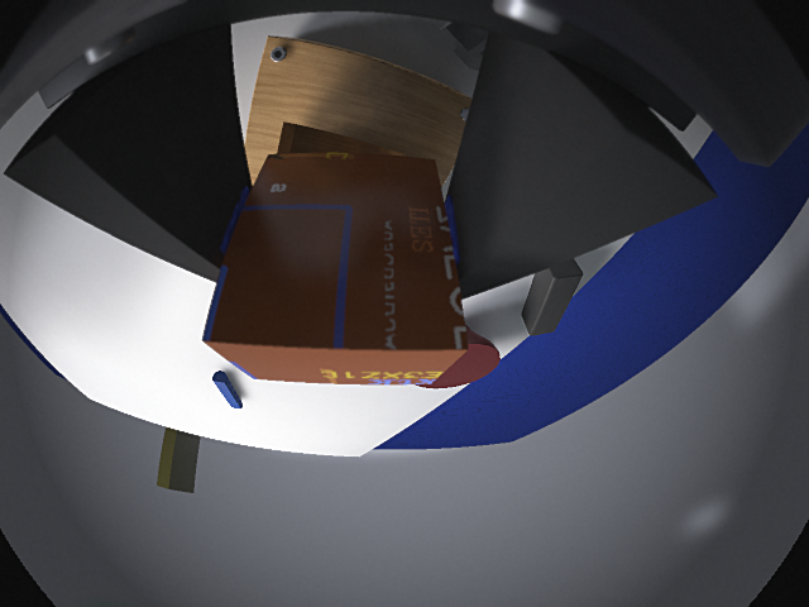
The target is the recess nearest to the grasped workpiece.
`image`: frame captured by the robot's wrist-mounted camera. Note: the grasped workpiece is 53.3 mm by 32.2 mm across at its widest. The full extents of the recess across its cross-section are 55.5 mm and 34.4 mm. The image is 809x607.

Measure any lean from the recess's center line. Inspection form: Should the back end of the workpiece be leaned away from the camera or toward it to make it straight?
The back end should be leaned 12.2° toward the camera.
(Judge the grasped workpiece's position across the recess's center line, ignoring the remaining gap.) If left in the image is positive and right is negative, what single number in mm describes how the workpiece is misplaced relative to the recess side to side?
-1.1 mm
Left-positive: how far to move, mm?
1.1 mm
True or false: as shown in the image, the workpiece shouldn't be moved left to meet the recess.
False
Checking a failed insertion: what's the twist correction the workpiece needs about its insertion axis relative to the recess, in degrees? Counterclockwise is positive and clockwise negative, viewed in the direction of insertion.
-15.7°
